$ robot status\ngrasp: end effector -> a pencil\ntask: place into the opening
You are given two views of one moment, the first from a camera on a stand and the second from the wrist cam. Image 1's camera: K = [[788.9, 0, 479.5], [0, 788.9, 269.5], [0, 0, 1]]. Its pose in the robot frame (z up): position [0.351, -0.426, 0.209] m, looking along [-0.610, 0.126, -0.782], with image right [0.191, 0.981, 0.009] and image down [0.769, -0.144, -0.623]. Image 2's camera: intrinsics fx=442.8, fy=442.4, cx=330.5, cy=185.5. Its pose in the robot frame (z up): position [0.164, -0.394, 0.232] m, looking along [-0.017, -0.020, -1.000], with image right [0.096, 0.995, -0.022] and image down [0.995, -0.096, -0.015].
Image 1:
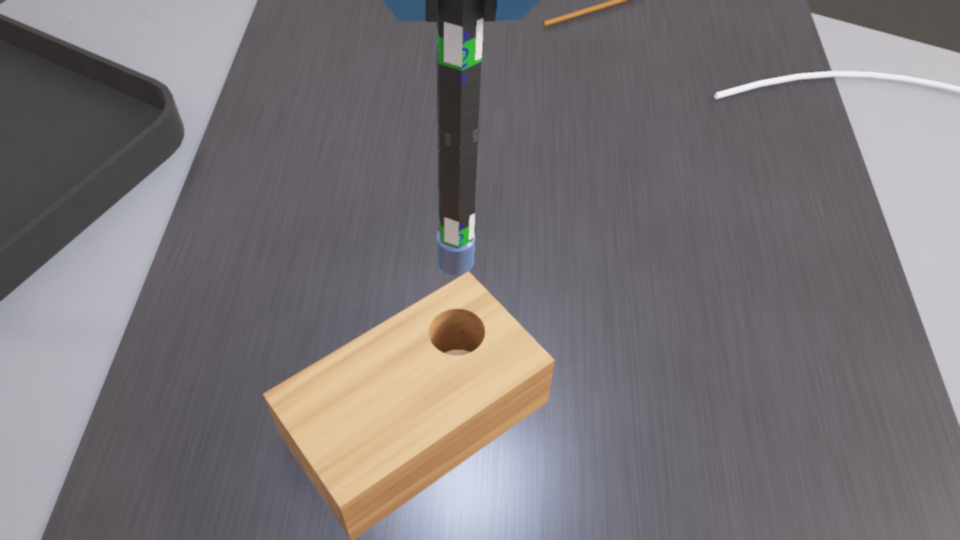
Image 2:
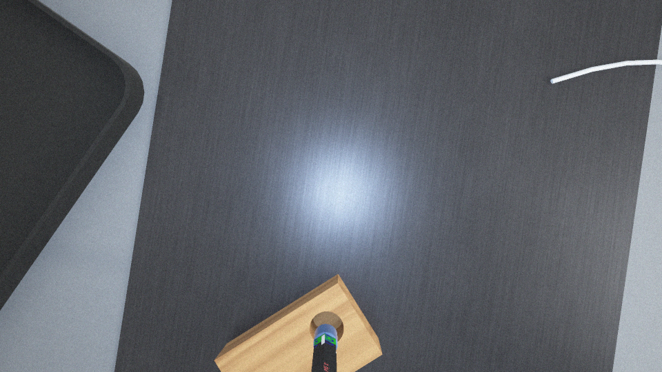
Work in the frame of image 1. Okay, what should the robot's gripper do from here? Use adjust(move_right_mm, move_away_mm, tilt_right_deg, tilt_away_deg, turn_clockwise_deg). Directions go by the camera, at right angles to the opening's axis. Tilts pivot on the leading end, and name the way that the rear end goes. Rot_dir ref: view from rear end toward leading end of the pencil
adjust(-0.1, -5.0, -1, 2, 0)
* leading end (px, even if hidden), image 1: (455, 263)
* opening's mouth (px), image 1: (456, 331)
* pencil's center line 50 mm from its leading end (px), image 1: (457, 120)
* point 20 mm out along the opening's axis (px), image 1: (455, 289)
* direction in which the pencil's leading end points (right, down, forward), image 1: [-0.03, 0.60, 0.80]
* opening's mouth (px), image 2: (326, 328)
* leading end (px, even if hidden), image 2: (325, 334)
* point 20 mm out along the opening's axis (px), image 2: (325, 342)
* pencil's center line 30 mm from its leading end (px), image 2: (324, 364)
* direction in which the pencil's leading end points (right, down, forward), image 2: [0.00, -0.01, 1.00]
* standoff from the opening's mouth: 25 mm
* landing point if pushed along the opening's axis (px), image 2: (327, 317)
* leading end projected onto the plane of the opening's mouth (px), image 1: (456, 317)

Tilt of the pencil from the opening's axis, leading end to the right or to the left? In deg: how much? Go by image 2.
left, 1°

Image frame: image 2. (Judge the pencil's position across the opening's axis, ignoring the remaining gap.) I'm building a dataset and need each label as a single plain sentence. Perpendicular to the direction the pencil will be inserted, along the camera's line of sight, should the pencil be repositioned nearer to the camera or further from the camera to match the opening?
It should be repositioned further from the camera.

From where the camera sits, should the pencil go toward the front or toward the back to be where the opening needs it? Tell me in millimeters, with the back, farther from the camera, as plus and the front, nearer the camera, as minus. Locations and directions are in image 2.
+5 mm
